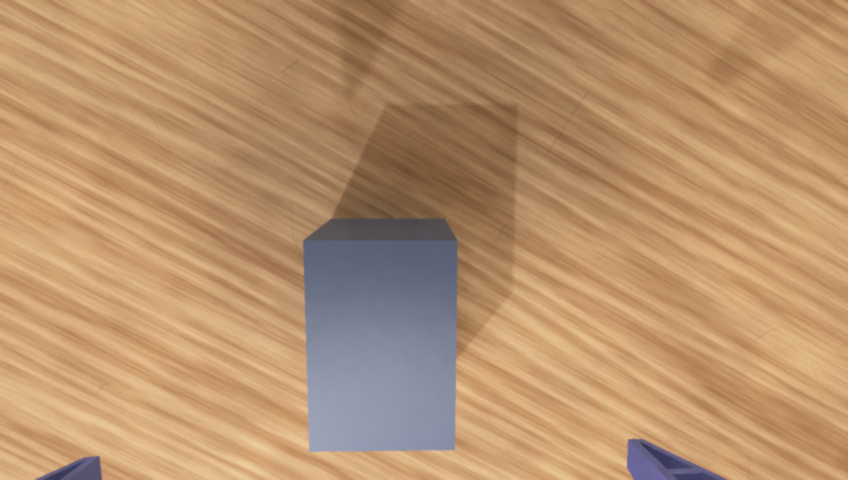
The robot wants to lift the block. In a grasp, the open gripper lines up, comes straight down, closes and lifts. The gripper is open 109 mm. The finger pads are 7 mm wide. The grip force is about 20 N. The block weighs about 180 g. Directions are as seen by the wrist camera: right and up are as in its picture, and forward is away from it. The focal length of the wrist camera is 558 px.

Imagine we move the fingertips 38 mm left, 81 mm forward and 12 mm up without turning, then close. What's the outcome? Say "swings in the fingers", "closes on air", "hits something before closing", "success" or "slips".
hits something before closing

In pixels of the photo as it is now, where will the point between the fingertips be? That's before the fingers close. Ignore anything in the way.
[282, 335]

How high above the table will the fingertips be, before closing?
39 mm
